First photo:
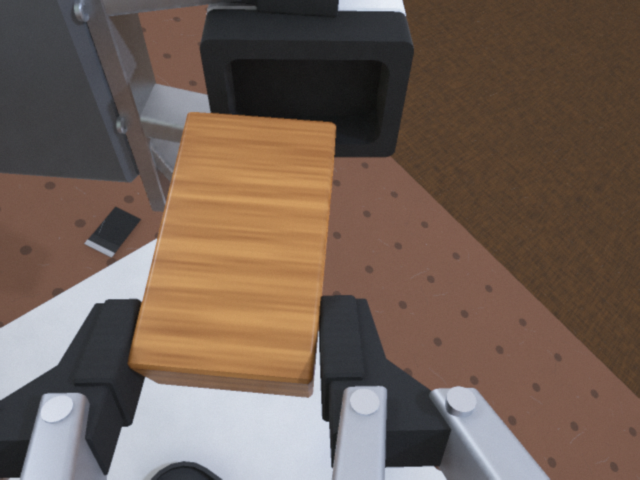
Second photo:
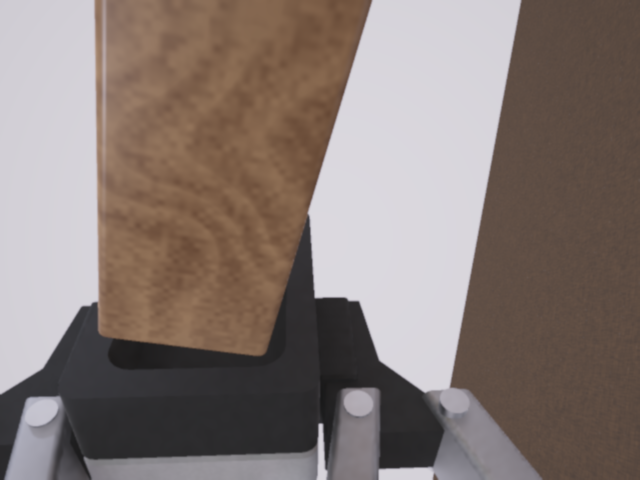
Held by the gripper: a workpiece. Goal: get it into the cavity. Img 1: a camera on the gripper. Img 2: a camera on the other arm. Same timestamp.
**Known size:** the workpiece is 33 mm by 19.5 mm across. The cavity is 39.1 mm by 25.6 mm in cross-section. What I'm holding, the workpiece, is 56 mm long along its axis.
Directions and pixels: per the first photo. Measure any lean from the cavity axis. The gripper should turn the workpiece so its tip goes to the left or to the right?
So the tip goes to the left.

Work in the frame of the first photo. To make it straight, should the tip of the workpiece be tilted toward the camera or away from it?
The tip should be tilted 14° away from the camera.

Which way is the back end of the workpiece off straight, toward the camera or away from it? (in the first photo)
Away from the camera, by 14°.

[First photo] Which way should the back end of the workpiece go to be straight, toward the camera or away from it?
Toward the camera, by 14°.

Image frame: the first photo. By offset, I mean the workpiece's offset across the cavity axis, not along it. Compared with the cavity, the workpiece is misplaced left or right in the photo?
Left

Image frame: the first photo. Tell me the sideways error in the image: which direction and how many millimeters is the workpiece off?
Left, 10 mm

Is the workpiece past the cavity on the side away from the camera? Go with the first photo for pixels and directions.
Yes
